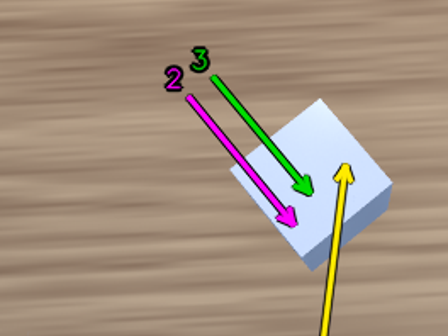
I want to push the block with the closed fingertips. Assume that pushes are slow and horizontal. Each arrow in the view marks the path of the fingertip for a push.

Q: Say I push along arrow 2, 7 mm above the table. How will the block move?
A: It slides, and turns counterclockwise by about 35° (seen from above).
